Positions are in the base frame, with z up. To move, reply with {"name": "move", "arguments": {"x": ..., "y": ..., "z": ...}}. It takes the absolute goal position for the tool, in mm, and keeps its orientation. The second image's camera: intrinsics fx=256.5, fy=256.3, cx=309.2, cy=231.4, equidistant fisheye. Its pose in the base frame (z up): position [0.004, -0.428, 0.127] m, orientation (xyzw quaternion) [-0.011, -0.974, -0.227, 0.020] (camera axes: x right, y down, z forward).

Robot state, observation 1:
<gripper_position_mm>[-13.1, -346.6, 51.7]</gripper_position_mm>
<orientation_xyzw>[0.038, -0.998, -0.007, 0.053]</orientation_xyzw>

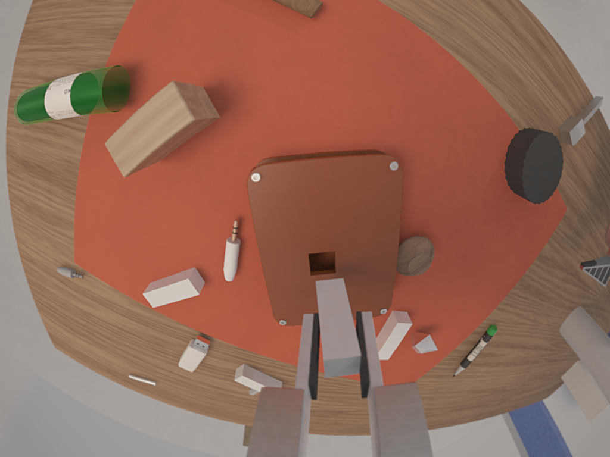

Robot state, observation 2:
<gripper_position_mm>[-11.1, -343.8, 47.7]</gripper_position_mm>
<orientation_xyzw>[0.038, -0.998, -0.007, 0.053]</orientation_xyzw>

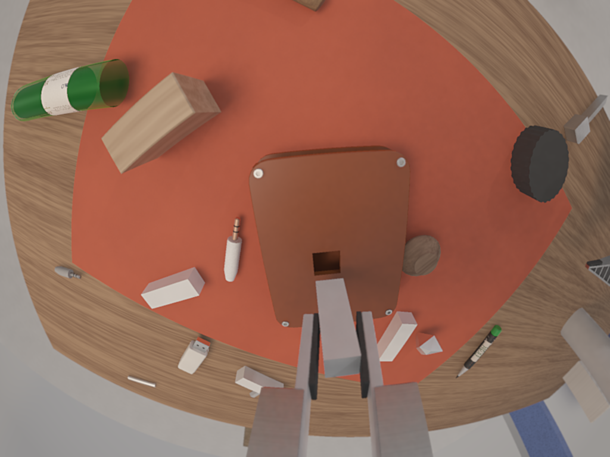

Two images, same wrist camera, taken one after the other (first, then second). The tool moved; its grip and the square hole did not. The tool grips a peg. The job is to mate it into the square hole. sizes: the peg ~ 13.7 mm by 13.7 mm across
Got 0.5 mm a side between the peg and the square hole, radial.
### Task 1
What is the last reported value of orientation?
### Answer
[0.038, -0.998, -0.007, 0.053]
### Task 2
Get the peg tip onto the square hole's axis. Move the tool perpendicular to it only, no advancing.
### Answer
{"name": "move", "arguments": {"x": -10.6, "y": -351.7, "z": 47.7}}
